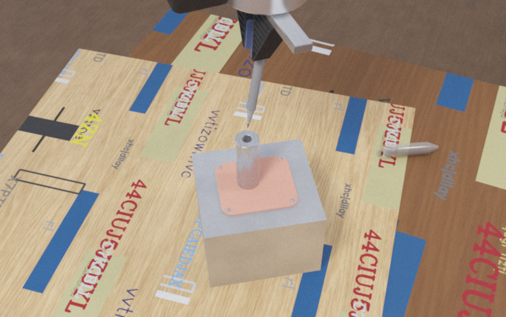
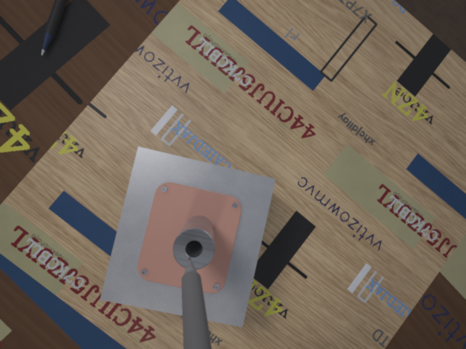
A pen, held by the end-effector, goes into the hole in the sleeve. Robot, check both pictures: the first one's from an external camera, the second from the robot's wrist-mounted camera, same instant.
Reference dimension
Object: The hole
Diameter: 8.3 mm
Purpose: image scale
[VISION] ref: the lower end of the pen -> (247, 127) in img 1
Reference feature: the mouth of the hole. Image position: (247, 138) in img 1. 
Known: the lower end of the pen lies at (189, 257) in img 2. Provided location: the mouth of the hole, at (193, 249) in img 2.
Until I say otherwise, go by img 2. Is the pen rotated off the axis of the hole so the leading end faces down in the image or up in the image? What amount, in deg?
Up, 13.2°

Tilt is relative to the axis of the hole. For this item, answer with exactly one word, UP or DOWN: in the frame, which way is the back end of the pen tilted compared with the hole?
DOWN

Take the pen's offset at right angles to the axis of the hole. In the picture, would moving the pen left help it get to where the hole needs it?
No

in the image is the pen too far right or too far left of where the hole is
too far left

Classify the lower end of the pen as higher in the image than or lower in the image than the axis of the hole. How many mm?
Lower, 0.4 mm

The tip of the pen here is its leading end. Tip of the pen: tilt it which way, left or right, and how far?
6.8° to the right
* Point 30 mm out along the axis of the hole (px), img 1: (246, 112)
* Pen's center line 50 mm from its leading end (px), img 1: (257, 72)
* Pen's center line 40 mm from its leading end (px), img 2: (195, 321)
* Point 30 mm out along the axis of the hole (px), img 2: (189, 267)
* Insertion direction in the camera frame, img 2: [-0.08, 0.03, 1.00]
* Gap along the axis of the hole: 13.8 mm
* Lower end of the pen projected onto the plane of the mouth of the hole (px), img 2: (191, 249)
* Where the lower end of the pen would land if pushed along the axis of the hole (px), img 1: (248, 139)

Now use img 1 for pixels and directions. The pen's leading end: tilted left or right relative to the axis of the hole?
Left

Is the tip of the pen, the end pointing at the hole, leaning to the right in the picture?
No

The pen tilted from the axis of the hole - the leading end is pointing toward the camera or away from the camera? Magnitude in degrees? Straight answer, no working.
Toward, 11.4°

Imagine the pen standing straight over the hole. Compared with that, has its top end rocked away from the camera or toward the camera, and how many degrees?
Away from the camera, 11.4 degrees.
